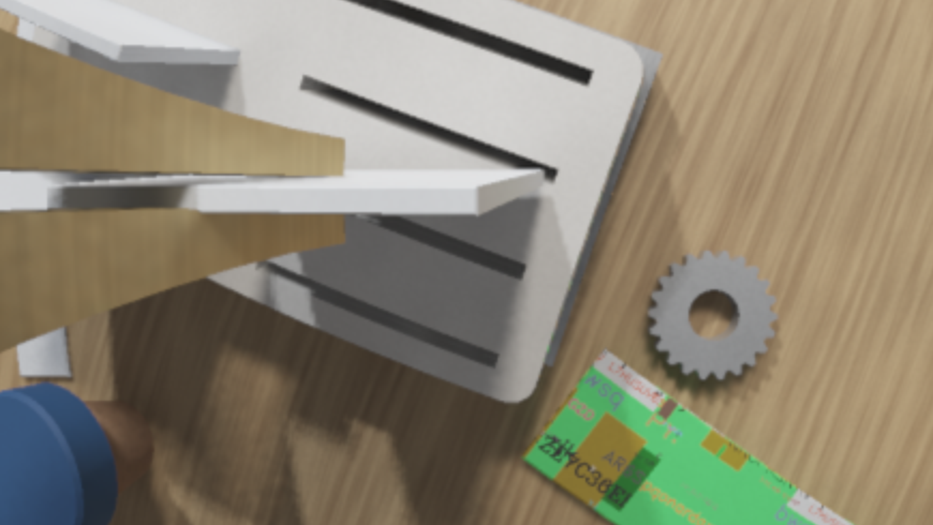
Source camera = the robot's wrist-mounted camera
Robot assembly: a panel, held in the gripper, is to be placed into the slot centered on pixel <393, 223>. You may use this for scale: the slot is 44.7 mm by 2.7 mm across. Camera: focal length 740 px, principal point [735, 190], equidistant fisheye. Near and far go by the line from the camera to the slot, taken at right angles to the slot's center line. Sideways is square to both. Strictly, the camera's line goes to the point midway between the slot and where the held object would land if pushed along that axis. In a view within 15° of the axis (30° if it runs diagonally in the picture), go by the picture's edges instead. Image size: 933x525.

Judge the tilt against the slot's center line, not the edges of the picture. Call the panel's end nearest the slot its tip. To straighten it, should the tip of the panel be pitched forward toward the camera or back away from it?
The tip should be pitched forward toward the camera.
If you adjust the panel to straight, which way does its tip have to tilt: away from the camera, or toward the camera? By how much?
Toward the camera, 5 degrees
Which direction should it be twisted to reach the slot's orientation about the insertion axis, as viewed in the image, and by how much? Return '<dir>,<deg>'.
clockwise,20
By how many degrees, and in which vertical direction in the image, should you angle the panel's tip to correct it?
4° up
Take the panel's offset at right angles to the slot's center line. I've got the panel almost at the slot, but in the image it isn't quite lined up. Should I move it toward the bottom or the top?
bottom
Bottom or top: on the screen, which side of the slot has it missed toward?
top
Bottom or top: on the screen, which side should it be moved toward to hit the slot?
bottom
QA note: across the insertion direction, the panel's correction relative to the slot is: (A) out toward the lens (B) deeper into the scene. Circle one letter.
B
